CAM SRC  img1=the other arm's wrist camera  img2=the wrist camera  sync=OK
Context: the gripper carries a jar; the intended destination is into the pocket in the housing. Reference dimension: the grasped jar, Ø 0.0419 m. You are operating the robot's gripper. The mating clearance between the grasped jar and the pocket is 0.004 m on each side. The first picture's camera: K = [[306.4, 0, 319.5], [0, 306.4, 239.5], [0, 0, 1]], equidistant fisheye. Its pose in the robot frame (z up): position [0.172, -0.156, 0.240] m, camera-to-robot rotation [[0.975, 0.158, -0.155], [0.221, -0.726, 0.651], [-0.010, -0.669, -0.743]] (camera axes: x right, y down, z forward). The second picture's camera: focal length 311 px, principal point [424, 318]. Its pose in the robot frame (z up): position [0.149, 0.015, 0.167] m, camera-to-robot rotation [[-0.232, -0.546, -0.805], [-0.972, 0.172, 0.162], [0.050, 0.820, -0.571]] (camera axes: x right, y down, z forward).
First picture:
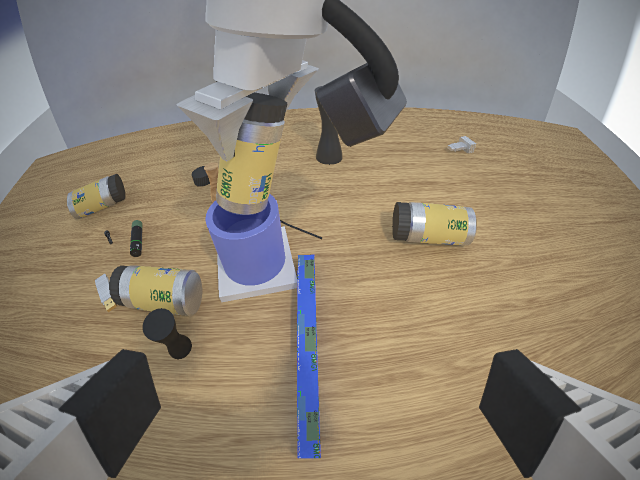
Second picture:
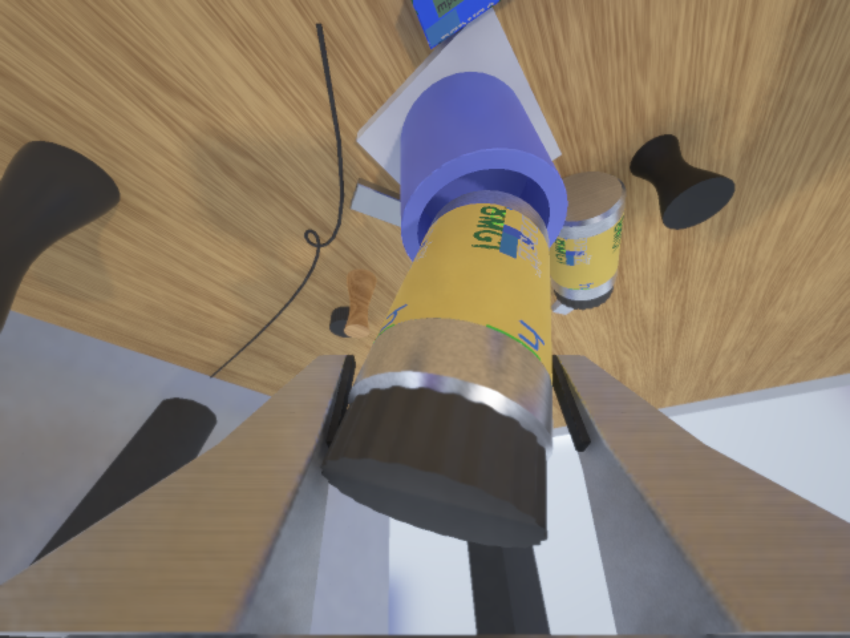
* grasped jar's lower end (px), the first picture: [241, 202]
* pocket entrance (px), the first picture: [241, 211]
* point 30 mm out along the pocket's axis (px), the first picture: [234, 182]
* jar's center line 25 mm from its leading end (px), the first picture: [245, 174]
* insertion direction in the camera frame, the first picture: [0.01, 0.67, 0.74]
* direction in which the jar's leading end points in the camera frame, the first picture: [-0.26, 0.79, 0.56]
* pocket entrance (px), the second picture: [482, 231]
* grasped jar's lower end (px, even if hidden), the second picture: [486, 246]
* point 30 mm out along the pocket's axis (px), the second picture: [496, 292]
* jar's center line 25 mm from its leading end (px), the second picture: [475, 290]
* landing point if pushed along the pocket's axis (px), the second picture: [481, 226]
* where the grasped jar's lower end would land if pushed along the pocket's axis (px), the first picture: [243, 211]
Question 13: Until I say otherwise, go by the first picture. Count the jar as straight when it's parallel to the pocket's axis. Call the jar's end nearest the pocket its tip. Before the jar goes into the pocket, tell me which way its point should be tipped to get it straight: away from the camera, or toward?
Away
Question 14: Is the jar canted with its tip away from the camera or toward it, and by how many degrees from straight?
Tip toward the camera, 6°
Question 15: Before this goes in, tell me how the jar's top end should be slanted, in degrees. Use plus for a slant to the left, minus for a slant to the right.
+19°
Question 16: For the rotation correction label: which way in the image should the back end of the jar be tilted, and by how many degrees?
Left, 19°
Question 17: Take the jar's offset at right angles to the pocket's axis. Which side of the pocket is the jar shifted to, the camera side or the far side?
The camera side, 1.2 mm.
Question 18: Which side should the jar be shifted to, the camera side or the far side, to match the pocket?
The far side, 1.2 mm.
